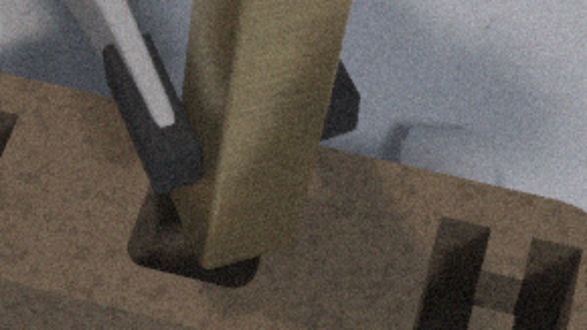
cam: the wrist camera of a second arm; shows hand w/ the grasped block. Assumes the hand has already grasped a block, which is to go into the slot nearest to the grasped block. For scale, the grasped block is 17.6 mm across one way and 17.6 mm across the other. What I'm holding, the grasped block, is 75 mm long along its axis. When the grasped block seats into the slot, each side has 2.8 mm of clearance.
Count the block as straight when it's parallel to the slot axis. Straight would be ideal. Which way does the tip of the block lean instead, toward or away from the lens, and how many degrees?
Toward the lens, 4°
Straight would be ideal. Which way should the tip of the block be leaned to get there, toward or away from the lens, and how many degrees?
Away from the lens, 4°
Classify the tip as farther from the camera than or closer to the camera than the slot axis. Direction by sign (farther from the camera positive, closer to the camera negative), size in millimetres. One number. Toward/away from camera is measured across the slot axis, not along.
-0.7
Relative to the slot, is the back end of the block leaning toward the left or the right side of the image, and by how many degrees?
Toward the right side, 7 degrees
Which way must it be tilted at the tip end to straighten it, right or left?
right
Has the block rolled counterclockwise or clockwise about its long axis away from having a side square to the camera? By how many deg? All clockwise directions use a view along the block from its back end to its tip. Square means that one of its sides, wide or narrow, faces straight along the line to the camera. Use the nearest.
Counterclockwise, 29 degrees
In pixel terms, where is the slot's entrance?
[203, 221]
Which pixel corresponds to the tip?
[232, 220]
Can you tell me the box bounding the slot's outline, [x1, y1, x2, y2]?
[120, 154, 284, 293]
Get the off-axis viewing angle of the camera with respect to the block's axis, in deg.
36 degrees
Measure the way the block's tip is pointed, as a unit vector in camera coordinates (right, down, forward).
[-0.09, 0.58, 0.81]
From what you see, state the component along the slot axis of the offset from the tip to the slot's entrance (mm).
1.4 mm
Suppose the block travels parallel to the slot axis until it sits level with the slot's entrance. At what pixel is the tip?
[232, 224]
